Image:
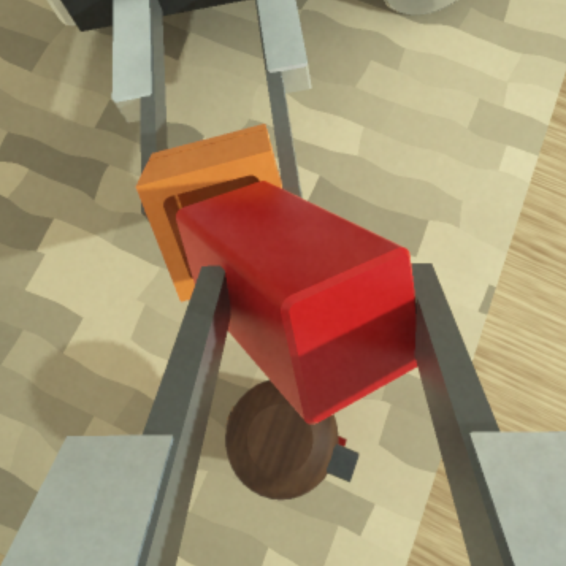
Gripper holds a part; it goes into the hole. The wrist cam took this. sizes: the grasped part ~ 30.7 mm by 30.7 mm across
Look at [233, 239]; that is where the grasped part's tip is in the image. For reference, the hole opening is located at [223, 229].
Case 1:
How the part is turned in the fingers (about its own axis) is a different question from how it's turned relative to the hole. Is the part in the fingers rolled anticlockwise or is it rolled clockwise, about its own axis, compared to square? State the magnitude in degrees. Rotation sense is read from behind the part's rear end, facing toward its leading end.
anticlockwise, 10 degrees
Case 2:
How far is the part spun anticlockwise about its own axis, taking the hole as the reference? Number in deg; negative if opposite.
-4
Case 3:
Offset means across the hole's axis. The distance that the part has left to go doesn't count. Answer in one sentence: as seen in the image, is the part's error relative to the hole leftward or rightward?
Its error is rightward.
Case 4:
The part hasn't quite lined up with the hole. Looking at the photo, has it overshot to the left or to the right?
It has overshot to the right.
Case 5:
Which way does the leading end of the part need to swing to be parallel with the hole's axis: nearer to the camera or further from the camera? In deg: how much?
nearer, 7 degrees
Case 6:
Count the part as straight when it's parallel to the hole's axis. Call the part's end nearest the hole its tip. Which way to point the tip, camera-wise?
Toward the camera.
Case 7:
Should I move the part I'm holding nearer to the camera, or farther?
I should move it farther.
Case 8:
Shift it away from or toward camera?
Away
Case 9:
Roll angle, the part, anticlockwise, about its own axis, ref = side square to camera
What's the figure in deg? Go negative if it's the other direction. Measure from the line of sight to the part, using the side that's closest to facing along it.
-35
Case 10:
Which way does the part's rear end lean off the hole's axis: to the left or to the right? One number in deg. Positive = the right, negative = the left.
22
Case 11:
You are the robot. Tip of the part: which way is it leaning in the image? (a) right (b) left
b
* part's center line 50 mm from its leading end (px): [313, 301]
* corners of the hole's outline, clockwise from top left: [160, 198], [257, 172], [282, 258], [191, 283]
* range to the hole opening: 18.4 cm
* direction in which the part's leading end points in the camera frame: [-0.49, -0.25, 0.84]
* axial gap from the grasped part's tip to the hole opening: 9.9 mm
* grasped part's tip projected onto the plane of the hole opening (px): [233, 226]
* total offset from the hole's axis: 3.3 mm
